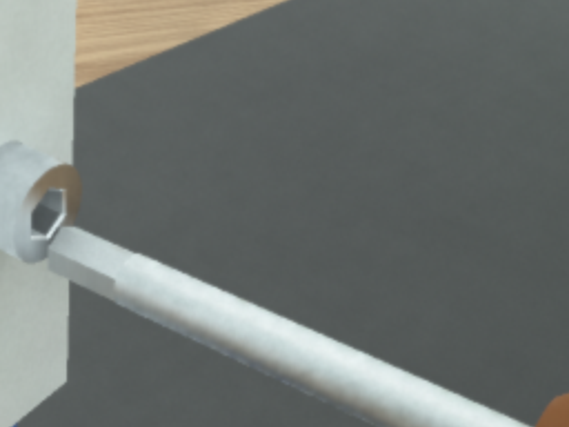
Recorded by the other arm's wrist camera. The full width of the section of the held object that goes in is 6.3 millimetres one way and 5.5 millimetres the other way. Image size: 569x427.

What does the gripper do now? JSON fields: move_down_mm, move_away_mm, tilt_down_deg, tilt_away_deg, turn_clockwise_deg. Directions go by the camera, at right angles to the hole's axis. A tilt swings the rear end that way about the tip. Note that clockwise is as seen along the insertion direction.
{"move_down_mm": -3.0, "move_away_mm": -5.2, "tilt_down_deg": 2, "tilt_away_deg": -2, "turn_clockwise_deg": 0}

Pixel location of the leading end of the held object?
(59, 247)

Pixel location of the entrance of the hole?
(48, 214)

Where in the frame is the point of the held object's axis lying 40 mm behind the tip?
(371, 390)

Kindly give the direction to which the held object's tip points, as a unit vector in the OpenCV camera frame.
[-0.77, -0.34, 0.54]

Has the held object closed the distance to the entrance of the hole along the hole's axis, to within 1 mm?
Yes

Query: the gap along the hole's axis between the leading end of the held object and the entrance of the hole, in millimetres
0 mm

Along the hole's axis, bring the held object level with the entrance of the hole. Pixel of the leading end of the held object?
(57, 246)
